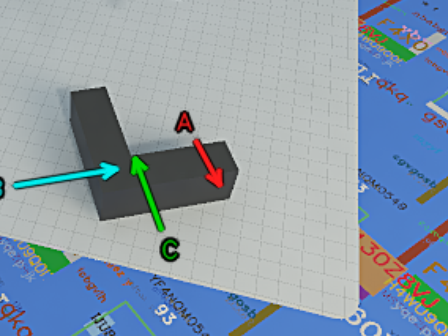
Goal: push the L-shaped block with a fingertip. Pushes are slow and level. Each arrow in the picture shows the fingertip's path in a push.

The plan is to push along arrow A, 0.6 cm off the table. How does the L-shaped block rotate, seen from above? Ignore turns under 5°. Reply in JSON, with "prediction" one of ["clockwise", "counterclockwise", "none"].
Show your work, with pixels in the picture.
The push goes from [196, 141] to [219, 184].
In the picture, it goes mostly down.
The center of mass is at [134, 161]. Projected to the push's height, it's at [133, 170].
The push's line passes right of the center of mass.
Pushing down, right of the center of mass, turns it clockwise.
Answer: {"prediction": "clockwise"}
